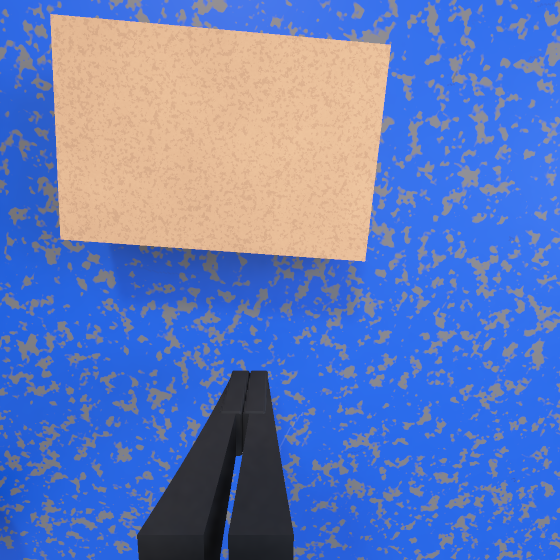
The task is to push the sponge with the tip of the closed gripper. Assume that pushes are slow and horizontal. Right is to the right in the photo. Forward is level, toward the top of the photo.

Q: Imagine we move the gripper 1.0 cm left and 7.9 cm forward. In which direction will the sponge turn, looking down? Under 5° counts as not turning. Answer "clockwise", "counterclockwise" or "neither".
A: neither
